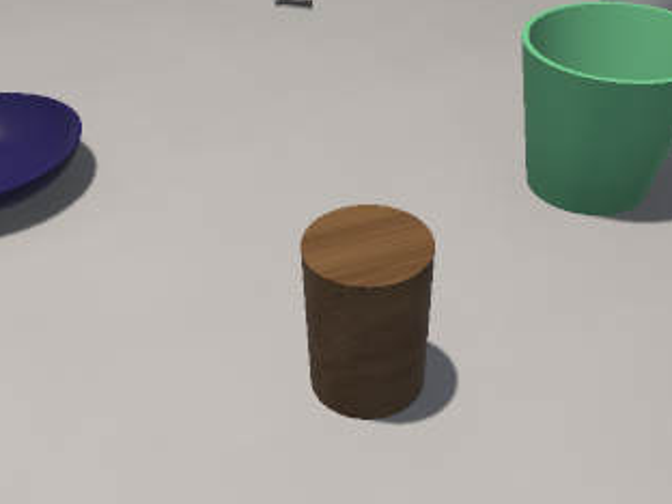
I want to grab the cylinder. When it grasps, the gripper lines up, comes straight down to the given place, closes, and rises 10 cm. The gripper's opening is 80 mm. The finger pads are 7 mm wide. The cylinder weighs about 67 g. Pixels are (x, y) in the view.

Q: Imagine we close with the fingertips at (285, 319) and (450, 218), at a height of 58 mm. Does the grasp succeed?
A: Yes.
